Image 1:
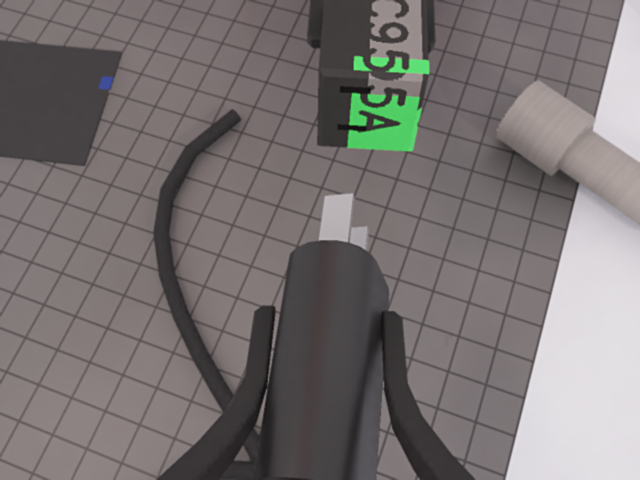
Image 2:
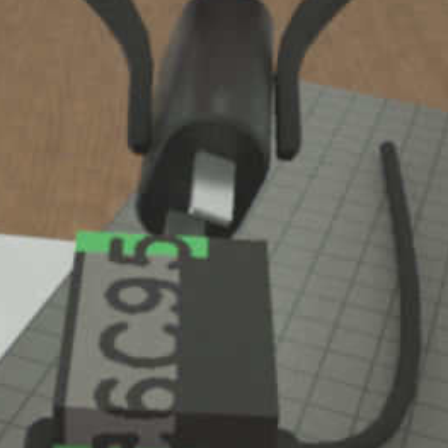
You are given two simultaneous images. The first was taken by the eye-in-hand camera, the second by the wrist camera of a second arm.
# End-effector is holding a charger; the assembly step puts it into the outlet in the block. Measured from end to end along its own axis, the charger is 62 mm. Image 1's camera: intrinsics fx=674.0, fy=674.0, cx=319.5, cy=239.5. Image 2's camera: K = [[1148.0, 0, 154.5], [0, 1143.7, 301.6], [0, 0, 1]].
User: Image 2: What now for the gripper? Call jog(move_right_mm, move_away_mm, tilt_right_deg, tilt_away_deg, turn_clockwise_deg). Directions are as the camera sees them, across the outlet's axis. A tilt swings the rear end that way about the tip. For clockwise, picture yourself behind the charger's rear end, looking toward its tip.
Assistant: jog(0.4, -8.5, -3, 1, 18)
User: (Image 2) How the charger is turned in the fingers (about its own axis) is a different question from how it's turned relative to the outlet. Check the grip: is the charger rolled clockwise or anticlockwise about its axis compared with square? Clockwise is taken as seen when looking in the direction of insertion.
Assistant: anticlockwise
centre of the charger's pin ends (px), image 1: (347, 212)
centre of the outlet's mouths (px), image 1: (353, 109)
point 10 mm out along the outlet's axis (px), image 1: (352, 143)
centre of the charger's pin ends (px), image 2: (194, 248)
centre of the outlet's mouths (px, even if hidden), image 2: (196, 299)
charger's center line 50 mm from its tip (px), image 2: (212, 82)
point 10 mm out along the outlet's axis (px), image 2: (196, 254)
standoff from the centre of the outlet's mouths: 22.6 mm
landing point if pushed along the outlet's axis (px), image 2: (193, 347)
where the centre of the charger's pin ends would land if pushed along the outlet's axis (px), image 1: (351, 133)
